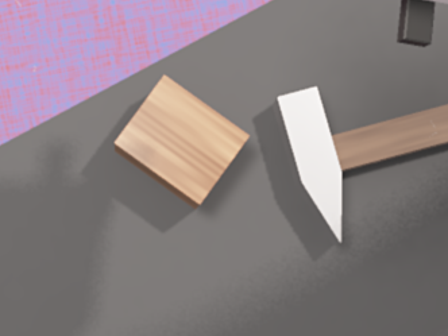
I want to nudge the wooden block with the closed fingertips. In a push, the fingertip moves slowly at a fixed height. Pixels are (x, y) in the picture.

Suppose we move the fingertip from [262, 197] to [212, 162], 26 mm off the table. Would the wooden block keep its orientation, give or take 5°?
Yes.

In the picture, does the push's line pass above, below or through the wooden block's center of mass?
Through it

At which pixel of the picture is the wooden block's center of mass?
[180, 143]
